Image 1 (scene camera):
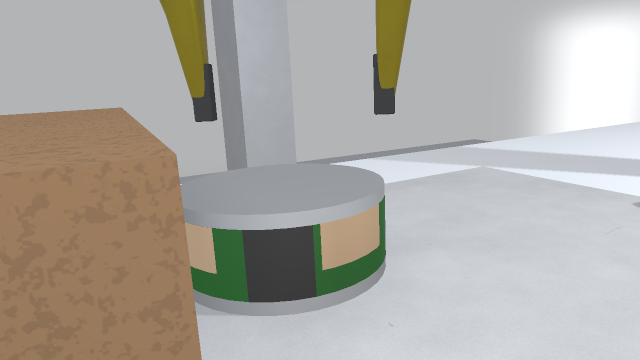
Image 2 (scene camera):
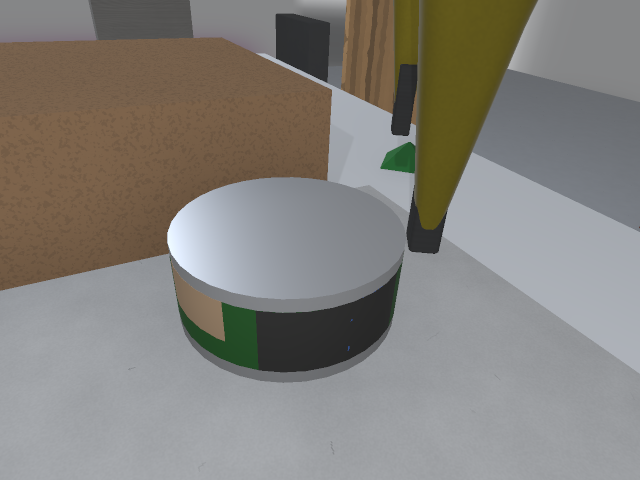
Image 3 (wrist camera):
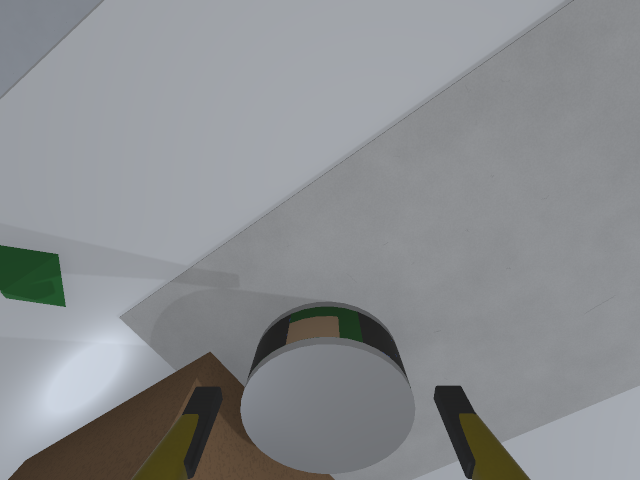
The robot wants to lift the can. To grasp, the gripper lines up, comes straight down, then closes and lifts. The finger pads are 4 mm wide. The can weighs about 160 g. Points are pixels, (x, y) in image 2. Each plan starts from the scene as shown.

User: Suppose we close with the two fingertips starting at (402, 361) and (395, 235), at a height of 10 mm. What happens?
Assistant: It slips out as the fingers close.

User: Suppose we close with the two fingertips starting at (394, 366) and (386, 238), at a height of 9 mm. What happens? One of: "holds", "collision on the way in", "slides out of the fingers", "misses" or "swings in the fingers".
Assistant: slides out of the fingers

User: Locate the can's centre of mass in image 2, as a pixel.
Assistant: (288, 263)
